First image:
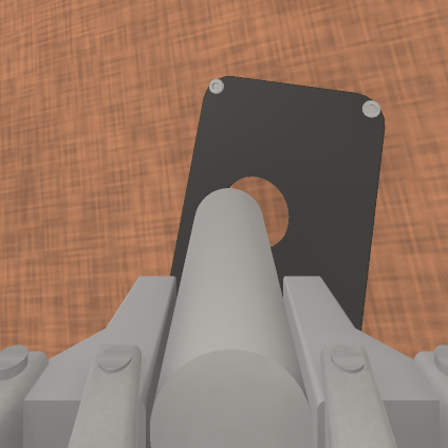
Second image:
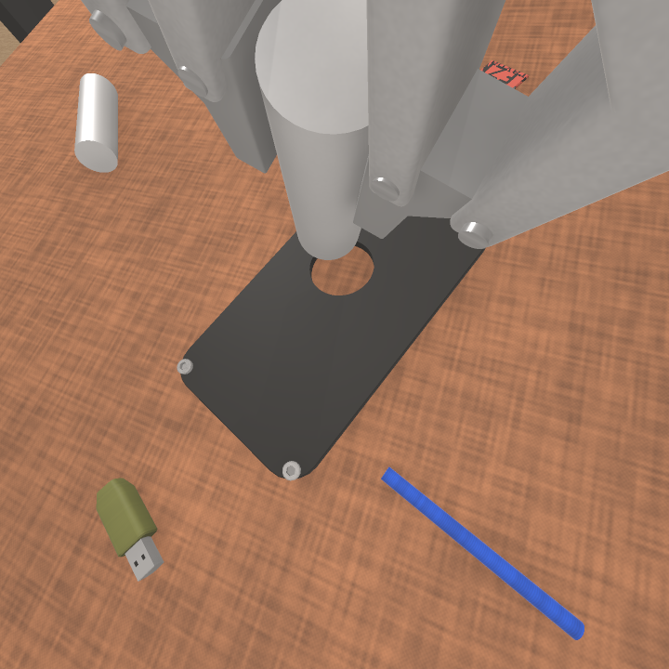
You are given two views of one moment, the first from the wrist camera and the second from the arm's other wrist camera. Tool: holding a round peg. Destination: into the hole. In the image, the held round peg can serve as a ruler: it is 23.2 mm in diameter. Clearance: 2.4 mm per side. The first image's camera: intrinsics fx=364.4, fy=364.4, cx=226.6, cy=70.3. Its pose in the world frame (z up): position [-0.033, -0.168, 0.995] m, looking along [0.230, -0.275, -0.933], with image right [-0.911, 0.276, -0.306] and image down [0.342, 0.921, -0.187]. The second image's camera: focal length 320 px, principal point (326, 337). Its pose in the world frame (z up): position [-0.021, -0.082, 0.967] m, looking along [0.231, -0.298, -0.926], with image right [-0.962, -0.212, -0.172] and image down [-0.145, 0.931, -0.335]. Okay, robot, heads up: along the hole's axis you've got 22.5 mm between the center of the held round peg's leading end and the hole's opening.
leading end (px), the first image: (228, 222)
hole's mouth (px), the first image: (252, 213)
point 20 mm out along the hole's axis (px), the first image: (238, 224)
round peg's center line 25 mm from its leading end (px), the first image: (229, 261)
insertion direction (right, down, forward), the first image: [0.31, 0.19, 0.93]
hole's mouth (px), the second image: (341, 266)
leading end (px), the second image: (328, 229)
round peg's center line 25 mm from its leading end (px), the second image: (328, 198)
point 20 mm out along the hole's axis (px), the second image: (334, 237)
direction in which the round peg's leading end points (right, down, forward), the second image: [0.00, 0.02, 1.00]
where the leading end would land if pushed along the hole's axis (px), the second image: (336, 262)
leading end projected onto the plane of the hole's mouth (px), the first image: (246, 211)
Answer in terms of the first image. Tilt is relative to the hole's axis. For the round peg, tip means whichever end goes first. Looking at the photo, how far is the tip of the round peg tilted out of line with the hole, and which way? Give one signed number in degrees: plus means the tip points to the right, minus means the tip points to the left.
-17°
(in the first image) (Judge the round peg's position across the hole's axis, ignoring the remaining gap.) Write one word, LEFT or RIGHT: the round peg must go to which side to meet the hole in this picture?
RIGHT
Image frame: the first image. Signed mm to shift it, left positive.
-2.7 mm
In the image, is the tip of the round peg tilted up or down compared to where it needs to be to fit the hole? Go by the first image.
up
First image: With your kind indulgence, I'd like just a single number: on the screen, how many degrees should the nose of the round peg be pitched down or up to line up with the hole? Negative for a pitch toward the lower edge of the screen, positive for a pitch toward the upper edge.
-11°
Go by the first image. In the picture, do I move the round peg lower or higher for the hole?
Move it lower in the picture.
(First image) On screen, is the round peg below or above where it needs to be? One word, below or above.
above
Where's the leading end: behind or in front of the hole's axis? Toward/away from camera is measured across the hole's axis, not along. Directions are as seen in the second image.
behind
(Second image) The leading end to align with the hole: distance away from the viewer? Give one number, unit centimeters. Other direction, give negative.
-0.24
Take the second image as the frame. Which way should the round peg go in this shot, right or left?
It should go right.
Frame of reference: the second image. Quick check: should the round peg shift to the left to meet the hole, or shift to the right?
It should shift to the right.
